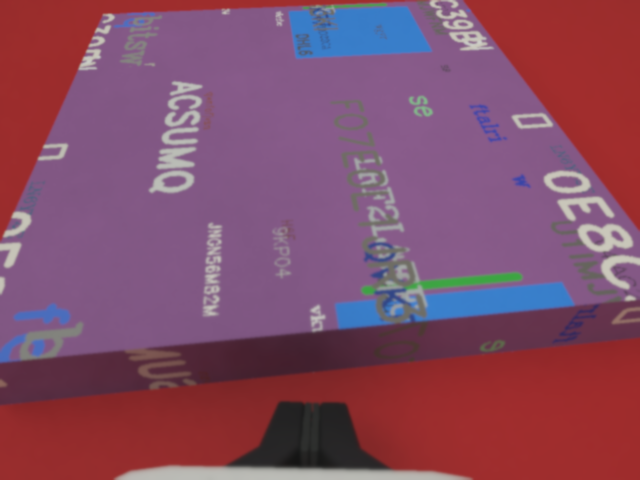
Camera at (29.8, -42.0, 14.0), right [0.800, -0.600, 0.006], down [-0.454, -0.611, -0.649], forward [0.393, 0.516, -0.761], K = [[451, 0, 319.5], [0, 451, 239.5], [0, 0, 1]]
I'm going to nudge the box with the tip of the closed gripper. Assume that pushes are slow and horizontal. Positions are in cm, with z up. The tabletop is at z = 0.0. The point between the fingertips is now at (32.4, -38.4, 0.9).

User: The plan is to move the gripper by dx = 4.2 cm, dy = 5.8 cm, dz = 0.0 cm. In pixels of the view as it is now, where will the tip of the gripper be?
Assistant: (310, 230)

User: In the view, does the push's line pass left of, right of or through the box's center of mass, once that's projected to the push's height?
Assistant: Through it

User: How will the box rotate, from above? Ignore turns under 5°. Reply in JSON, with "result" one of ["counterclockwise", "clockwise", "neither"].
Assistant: {"result": "neither"}
